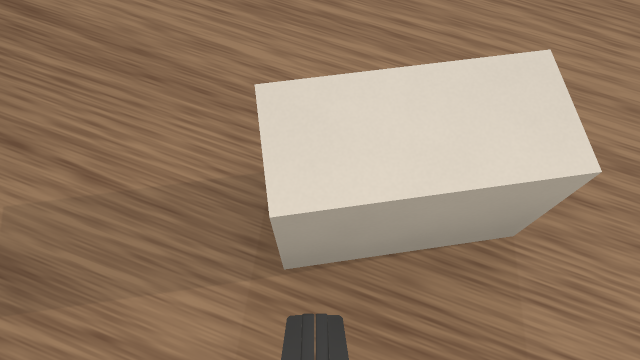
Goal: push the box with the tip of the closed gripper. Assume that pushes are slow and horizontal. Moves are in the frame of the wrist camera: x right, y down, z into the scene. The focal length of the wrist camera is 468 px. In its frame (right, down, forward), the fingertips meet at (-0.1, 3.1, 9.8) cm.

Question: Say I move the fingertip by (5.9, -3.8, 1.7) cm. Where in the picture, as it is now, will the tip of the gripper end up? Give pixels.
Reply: (555, 148)

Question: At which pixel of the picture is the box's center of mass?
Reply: (402, 171)

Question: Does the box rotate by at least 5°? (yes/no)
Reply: yes

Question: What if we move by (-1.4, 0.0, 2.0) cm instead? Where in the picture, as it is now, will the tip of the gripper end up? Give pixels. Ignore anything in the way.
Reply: (259, 301)

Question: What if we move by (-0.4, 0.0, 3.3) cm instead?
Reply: (303, 289)

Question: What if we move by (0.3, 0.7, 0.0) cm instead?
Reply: (327, 358)

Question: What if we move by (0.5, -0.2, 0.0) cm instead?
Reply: (338, 315)

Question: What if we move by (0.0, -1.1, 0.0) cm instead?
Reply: (314, 272)
